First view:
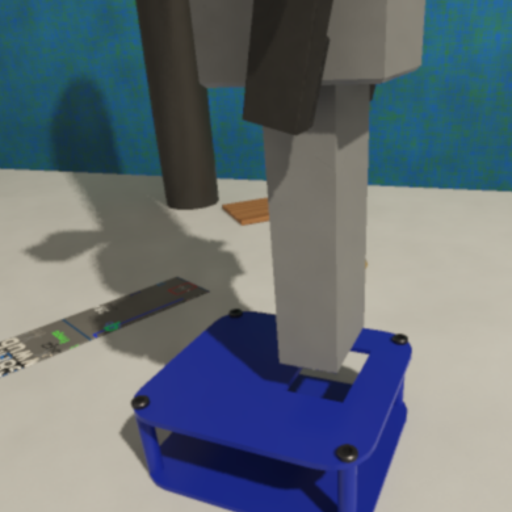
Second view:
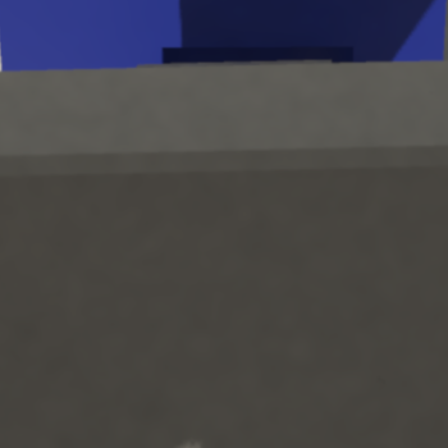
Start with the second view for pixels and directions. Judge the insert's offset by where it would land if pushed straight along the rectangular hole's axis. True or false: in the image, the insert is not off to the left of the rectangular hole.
False

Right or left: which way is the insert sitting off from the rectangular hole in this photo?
left

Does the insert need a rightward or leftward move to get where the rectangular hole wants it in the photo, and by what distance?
Rightward, 3.3 mm
